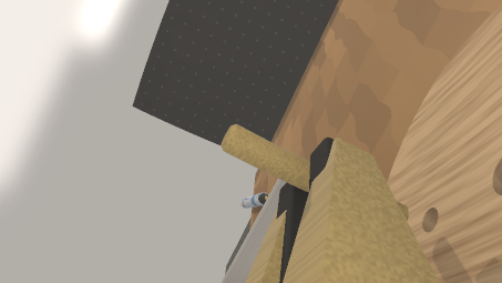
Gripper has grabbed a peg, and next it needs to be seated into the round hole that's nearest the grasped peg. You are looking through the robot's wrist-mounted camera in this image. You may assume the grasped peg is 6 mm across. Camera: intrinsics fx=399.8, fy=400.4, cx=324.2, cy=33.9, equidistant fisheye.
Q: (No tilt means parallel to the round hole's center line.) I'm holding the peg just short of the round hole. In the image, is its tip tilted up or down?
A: Down
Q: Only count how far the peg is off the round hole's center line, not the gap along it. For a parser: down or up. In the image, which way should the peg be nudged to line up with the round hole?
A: up
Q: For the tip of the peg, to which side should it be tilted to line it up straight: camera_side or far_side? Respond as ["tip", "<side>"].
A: ["tip", "camera_side"]
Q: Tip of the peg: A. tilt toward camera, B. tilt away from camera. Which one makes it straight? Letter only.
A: A
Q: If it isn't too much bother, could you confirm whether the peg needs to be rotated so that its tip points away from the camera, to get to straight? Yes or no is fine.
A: No
